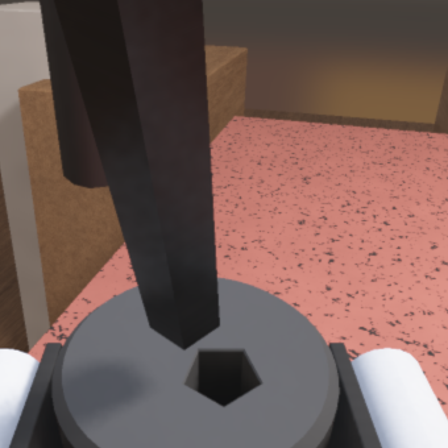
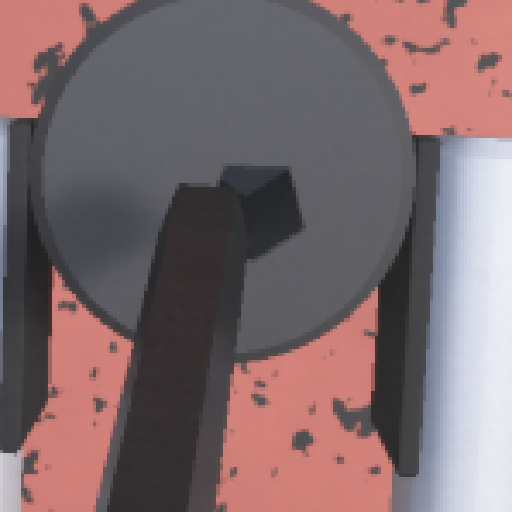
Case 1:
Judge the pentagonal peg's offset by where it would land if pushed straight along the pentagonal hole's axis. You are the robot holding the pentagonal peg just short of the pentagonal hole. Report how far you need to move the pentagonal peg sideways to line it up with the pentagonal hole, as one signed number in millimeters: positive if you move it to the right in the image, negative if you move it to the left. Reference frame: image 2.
+4.1 mm
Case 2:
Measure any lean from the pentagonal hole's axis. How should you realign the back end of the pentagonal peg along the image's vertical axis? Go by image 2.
Tilt it up
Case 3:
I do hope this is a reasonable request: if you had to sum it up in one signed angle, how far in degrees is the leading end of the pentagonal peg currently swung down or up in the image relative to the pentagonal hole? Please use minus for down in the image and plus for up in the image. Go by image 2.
+20°
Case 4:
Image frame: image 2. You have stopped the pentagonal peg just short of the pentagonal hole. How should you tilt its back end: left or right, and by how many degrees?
Right, 4°
